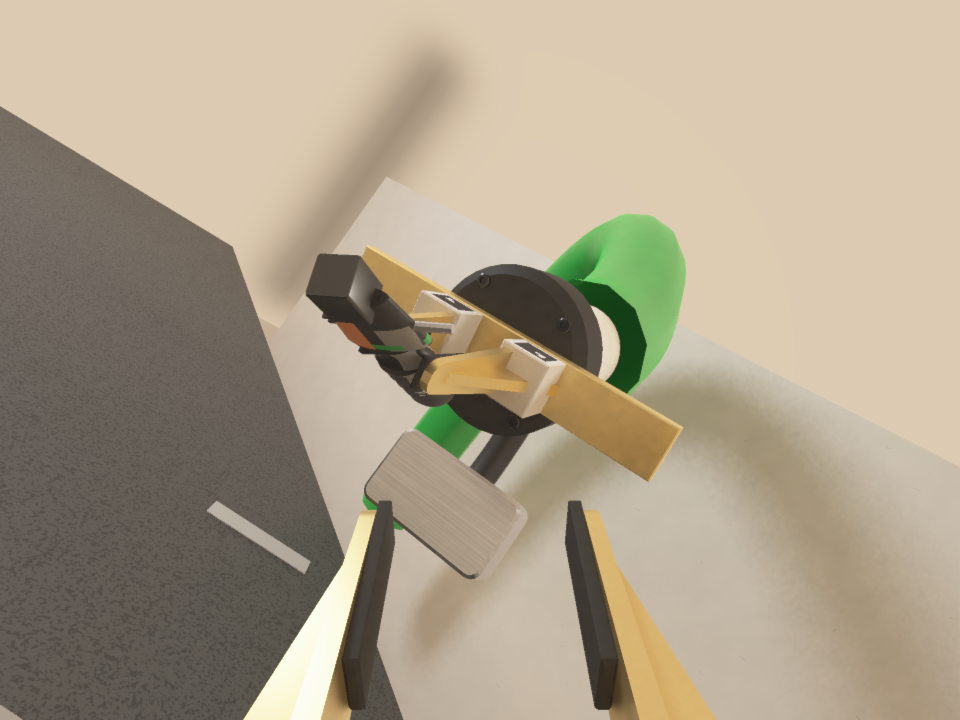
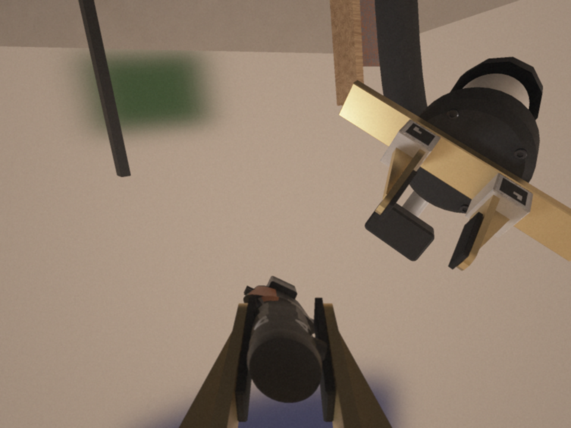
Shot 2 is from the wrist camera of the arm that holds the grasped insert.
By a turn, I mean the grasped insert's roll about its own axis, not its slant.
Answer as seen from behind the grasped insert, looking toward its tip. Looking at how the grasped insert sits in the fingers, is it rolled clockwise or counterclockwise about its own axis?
clockwise
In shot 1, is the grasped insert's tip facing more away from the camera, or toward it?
toward
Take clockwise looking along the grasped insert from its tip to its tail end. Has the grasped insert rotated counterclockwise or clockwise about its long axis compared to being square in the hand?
counterclockwise
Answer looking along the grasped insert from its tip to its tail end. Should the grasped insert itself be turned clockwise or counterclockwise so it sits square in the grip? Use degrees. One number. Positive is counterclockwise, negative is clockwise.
-25.4
